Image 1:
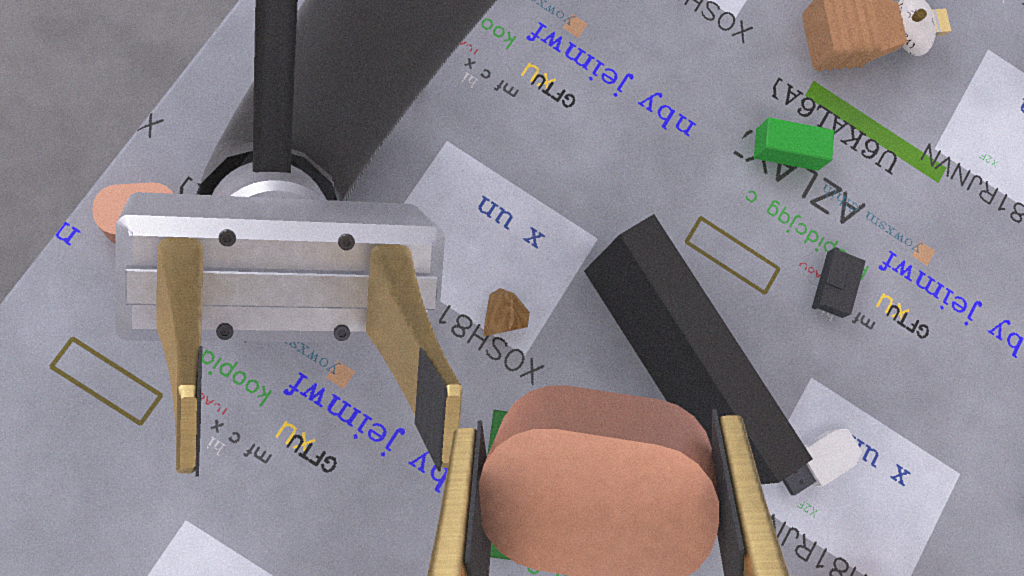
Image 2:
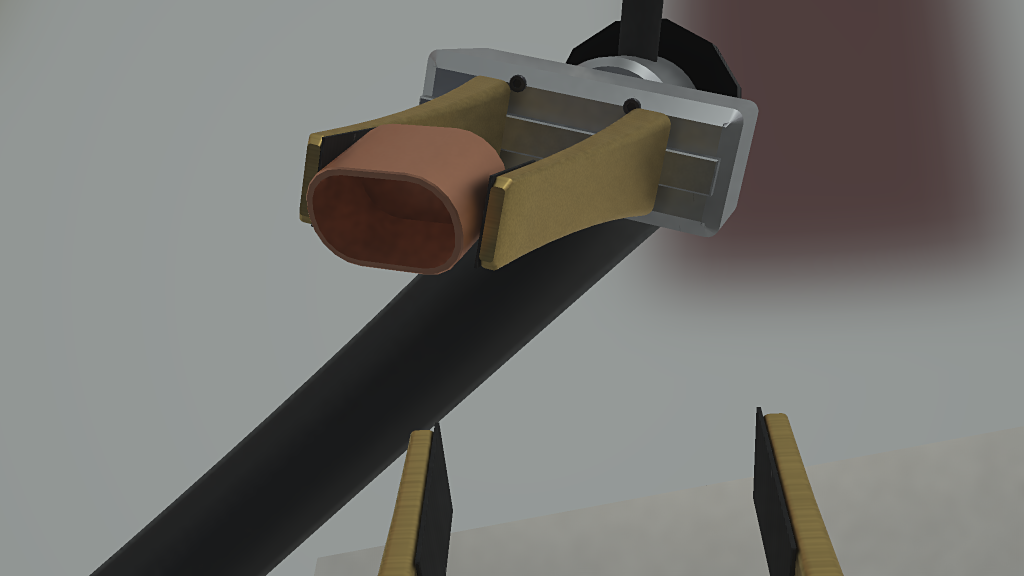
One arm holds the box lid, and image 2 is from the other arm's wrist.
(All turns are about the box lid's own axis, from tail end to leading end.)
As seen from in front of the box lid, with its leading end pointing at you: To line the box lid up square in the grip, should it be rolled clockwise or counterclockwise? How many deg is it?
clockwise, 11 deg
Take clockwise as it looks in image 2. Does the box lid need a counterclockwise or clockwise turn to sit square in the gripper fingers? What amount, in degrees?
clockwise, 11 deg
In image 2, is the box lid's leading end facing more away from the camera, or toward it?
toward
